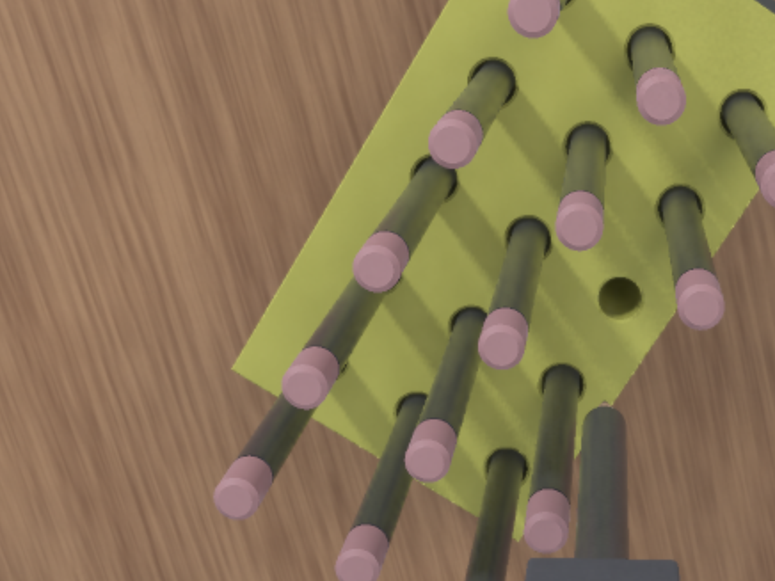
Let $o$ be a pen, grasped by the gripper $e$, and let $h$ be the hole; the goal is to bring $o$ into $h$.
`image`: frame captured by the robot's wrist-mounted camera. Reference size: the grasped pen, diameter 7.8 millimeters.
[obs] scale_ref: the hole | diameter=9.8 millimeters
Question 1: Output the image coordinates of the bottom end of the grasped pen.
(604, 402)
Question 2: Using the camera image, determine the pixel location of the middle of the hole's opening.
(619, 299)
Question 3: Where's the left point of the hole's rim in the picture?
(598, 299)
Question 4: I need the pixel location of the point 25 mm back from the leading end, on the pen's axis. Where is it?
(604, 444)
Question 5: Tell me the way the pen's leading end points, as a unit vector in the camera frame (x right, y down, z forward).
[-0.02, -0.37, 0.93]
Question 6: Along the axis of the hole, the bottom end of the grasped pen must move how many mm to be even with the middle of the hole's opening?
Unclear from nearly end-on: about 64 to 102 mm. A side view would settle it.
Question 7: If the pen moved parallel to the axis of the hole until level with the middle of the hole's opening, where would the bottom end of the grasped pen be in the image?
(606, 314)
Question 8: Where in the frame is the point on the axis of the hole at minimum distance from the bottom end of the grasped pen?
(621, 383)
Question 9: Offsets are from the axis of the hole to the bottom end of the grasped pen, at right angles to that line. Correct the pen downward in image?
No
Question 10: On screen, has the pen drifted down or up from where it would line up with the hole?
Down
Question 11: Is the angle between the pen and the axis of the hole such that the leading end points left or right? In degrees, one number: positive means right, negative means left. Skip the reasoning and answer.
0
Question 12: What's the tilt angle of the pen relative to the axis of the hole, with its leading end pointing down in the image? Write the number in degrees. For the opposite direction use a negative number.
0
